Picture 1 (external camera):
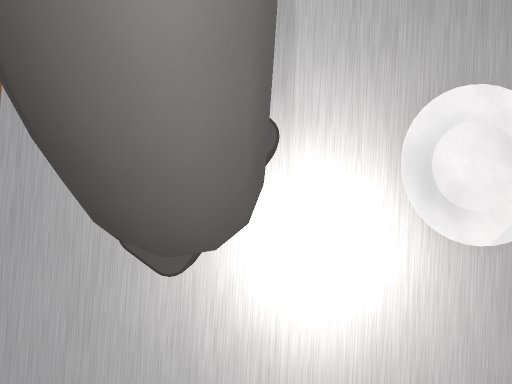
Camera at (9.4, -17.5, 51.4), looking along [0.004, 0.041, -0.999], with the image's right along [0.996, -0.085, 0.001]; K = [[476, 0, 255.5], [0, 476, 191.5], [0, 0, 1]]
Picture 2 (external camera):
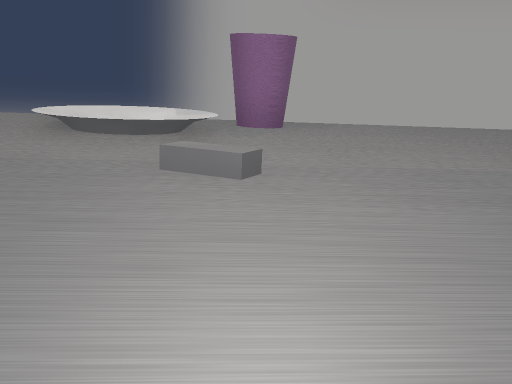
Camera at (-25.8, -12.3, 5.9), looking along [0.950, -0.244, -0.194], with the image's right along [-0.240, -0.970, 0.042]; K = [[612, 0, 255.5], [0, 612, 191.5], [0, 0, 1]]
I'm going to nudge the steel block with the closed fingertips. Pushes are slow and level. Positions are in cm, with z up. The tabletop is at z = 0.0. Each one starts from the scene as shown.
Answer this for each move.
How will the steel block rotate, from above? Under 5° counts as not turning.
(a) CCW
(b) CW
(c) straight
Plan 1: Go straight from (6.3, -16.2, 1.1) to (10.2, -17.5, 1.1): b
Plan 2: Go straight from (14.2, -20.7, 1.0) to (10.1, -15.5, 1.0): a
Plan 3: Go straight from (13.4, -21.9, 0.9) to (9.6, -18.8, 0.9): c
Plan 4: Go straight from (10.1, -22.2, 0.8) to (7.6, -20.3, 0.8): b
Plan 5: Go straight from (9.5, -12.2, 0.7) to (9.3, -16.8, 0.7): b
